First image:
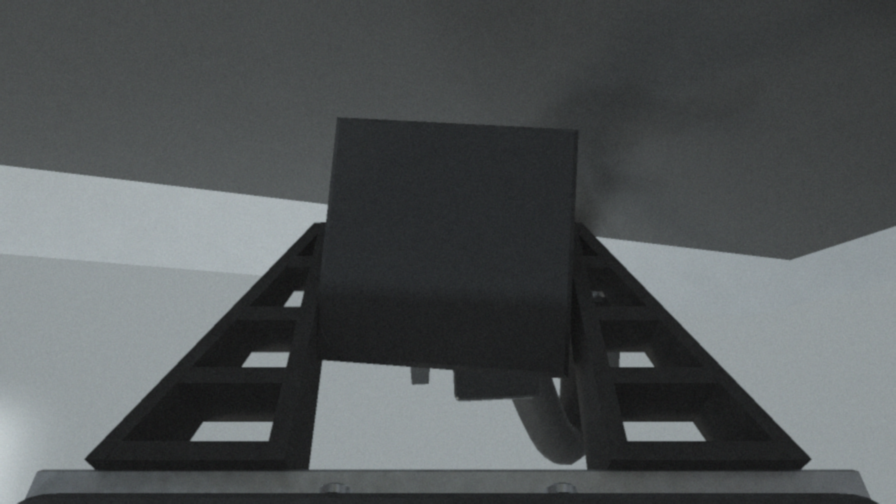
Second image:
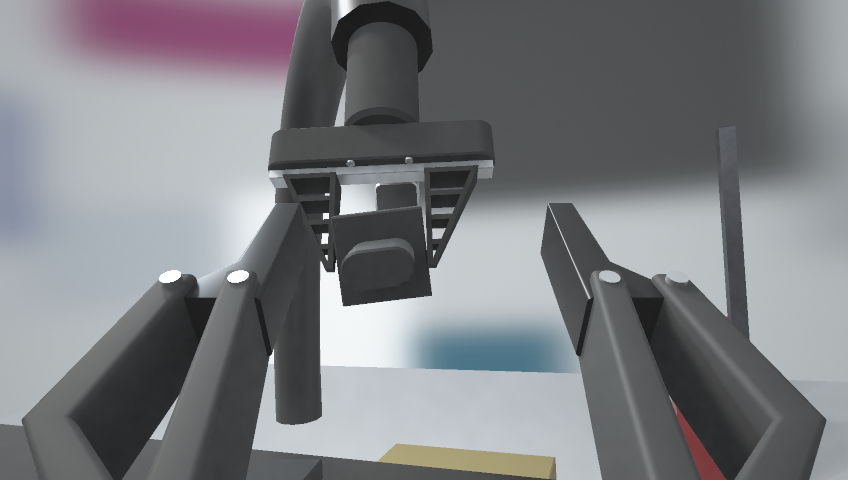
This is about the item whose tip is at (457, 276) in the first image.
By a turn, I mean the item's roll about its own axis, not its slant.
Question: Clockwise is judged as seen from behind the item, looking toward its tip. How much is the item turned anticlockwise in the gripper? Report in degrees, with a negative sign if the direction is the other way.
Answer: -4
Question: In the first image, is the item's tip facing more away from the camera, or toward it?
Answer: away
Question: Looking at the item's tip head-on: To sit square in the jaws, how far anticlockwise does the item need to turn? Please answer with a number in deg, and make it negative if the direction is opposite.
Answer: -4
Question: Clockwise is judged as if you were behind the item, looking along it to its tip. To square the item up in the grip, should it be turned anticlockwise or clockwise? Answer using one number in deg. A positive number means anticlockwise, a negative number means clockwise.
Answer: 4
